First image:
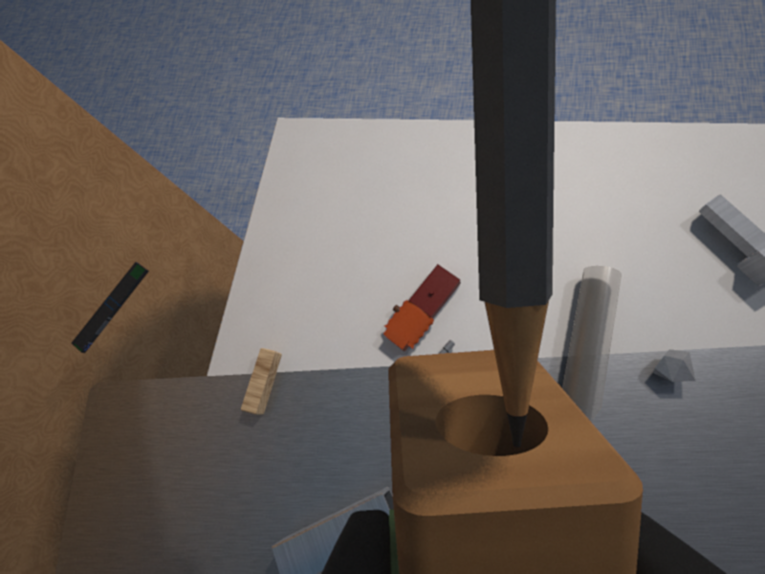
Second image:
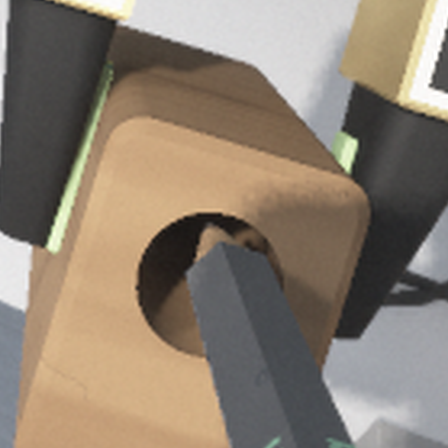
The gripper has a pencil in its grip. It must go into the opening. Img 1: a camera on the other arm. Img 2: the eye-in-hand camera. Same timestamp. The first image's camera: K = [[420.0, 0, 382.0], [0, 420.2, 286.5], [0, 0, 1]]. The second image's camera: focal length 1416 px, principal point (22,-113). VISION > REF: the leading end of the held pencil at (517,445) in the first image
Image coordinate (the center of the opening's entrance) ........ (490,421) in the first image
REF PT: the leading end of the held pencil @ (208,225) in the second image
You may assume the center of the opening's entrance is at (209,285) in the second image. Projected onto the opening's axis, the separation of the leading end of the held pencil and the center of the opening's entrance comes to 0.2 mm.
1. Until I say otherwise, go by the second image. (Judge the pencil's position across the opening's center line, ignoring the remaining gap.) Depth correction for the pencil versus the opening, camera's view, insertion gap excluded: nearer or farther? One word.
farther
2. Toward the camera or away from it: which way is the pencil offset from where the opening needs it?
Toward
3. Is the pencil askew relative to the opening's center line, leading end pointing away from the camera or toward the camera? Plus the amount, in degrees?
1° toward
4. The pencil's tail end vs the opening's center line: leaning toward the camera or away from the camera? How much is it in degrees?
1° away
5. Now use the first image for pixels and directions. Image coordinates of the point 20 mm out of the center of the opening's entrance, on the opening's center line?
(487,266)
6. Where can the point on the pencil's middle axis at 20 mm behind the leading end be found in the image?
(515,273)
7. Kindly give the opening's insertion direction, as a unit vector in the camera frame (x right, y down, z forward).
[0.08, 0.97, 0.24]
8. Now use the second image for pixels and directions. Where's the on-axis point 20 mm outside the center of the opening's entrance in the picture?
(235,363)
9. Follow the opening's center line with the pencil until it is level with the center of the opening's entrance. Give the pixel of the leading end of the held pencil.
(208,225)
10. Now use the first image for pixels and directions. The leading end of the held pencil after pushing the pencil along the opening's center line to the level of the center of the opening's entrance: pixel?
(517,446)
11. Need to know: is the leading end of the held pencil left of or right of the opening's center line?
right
